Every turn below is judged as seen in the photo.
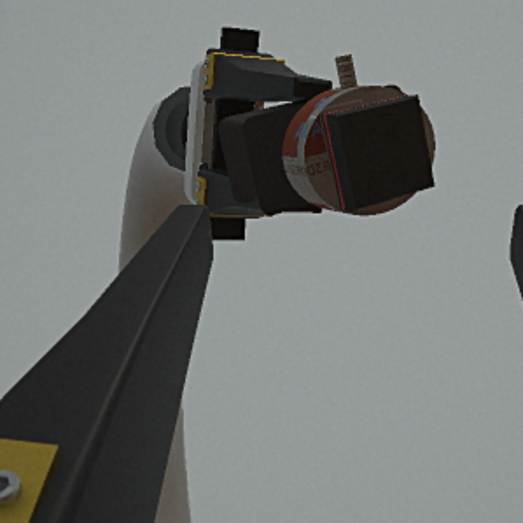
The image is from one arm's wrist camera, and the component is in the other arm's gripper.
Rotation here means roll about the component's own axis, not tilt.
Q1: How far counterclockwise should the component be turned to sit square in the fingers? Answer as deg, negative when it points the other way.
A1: -17
